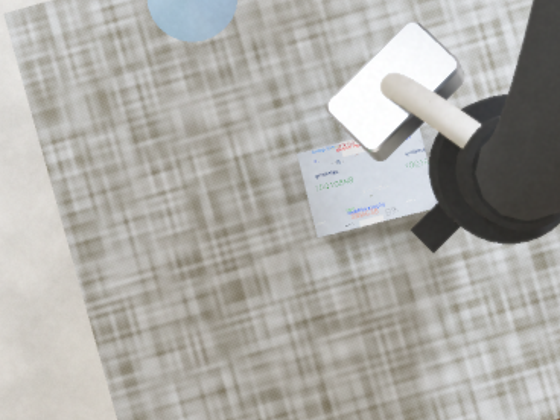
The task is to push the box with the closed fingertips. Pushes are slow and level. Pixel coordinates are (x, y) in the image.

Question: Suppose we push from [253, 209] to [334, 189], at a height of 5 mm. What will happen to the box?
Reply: It slides along with almost no turn.
